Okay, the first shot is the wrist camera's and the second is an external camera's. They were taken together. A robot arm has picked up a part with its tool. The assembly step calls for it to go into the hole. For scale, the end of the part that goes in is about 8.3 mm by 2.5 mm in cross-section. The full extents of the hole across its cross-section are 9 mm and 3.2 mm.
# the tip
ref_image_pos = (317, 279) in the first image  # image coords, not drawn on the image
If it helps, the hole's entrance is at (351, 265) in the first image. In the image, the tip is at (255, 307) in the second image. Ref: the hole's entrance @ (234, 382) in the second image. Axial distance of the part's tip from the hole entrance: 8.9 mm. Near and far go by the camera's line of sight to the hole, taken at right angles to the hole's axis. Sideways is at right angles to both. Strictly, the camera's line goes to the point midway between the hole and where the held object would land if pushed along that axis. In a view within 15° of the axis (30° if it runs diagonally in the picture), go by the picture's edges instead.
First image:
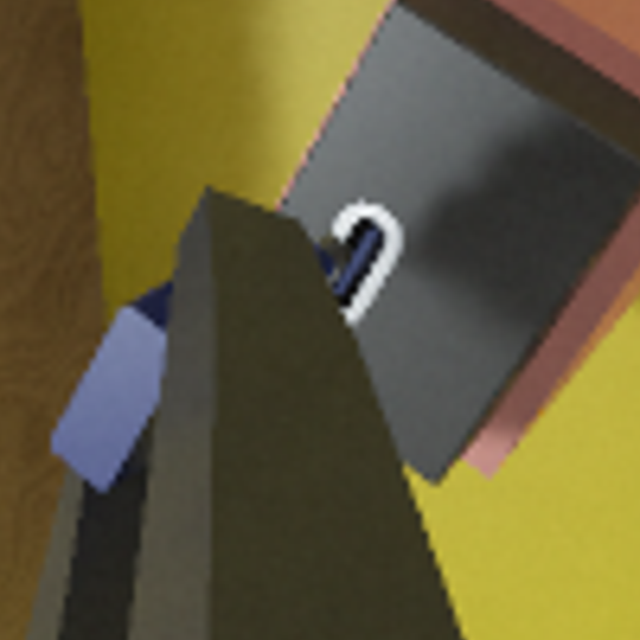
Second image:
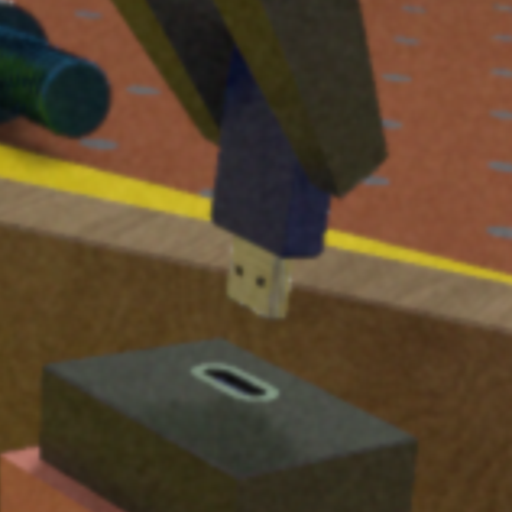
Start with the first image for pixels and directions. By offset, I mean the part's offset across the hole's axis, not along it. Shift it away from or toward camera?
Away

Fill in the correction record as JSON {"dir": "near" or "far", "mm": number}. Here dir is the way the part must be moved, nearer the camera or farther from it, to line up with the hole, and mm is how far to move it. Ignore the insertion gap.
{"dir": "far", "mm": 2.2}

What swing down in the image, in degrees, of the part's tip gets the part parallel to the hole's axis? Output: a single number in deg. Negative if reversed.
-4.0

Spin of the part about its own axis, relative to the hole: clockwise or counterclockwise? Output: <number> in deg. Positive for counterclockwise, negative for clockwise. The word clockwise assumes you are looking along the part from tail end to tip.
-0.7
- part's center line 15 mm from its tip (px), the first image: (215, 340)
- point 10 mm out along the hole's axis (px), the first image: (298, 308)
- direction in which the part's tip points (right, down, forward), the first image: [0.51, -0.26, 0.82]
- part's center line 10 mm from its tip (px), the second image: (269, 211)
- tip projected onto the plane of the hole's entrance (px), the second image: (249, 389)
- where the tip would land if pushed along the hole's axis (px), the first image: (364, 241)

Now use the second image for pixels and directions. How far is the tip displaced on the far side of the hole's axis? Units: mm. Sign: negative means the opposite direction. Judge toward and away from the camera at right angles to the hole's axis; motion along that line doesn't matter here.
-1.8
